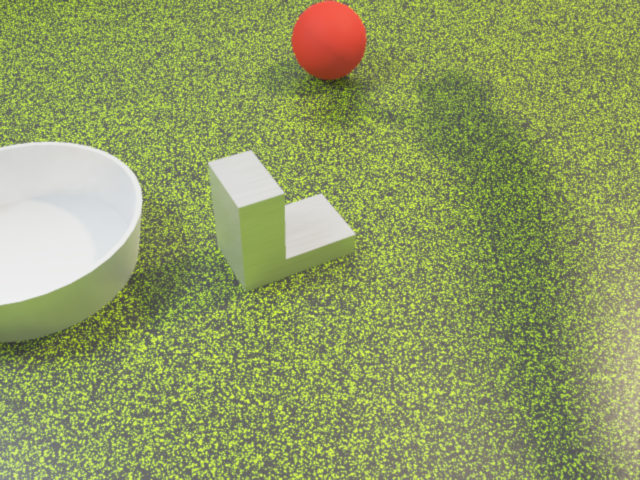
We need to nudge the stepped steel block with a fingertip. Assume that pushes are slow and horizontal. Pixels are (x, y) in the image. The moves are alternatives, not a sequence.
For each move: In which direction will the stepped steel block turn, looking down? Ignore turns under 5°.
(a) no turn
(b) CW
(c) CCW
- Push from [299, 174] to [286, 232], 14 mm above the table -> b
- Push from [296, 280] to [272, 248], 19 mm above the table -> a
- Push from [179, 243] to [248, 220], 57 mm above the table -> c
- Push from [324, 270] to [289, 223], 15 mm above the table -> c
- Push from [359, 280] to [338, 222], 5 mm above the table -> c
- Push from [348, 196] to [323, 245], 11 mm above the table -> b
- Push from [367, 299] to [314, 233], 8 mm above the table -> c
